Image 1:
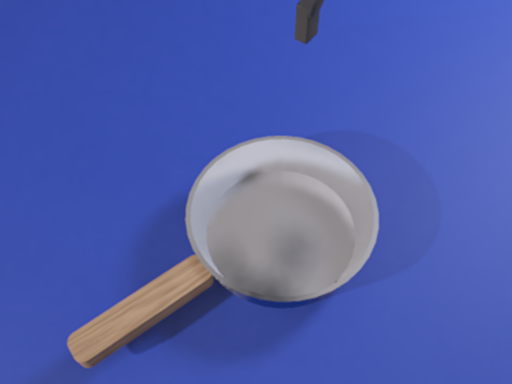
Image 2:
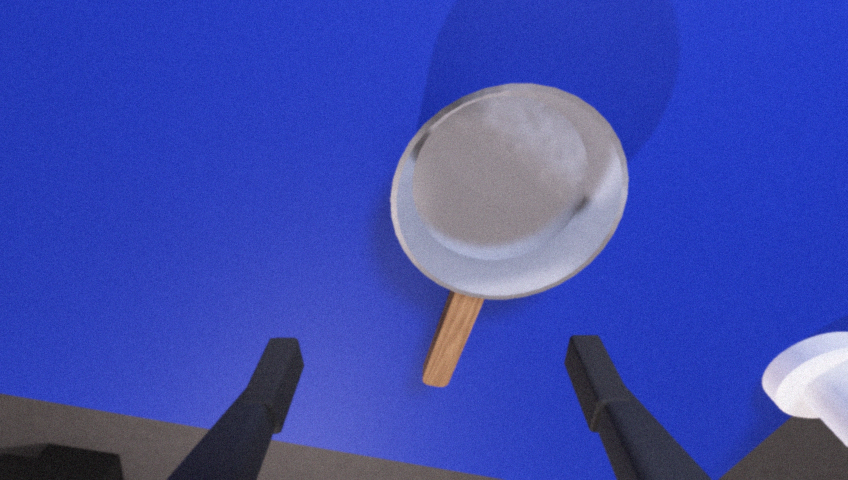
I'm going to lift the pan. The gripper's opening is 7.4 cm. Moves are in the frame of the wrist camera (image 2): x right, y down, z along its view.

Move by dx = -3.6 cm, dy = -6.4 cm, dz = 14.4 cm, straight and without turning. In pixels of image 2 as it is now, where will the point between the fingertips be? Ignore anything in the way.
[372, 188]

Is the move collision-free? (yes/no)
yes

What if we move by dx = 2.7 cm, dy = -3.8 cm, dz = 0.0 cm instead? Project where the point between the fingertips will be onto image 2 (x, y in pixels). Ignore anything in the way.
[529, 214]

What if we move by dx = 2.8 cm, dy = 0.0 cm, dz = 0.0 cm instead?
[533, 350]

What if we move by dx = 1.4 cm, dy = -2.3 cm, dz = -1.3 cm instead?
[492, 272]

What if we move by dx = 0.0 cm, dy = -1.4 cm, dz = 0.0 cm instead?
[433, 301]

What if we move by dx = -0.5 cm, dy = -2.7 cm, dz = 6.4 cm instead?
[419, 248]

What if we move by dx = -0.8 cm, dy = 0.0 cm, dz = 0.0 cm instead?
[403, 350]

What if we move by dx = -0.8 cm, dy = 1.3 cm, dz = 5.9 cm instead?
[411, 341]
